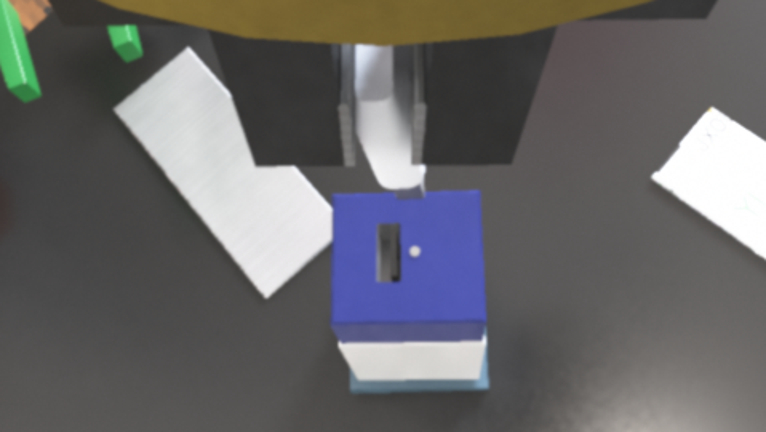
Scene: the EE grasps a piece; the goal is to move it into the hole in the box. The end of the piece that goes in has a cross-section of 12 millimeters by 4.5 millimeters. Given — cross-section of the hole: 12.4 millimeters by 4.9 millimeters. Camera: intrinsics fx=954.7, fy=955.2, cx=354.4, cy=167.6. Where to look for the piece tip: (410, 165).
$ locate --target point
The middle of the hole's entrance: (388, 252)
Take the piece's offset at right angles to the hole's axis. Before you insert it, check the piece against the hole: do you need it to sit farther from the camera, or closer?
Closer

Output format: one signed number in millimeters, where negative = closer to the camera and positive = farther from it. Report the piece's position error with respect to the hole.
2.1

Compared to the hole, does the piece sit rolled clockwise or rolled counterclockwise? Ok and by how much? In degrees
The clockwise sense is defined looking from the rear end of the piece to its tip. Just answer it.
0.0°

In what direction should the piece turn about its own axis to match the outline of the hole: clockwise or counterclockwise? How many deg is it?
0.0°

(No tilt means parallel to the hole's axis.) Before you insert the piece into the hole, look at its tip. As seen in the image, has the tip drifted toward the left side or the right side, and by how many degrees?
The right side, 4.8 degrees

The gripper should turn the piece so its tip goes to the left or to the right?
So the tip goes to the left.
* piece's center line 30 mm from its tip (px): (383, 87)
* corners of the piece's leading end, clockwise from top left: (395, 132), (422, 130), (424, 199), (396, 200)
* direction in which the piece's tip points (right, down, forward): [0.17, 0.35, 0.92]
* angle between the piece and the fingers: 8.3°
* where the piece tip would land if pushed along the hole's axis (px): (417, 237)
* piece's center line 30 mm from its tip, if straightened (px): (401, 84)
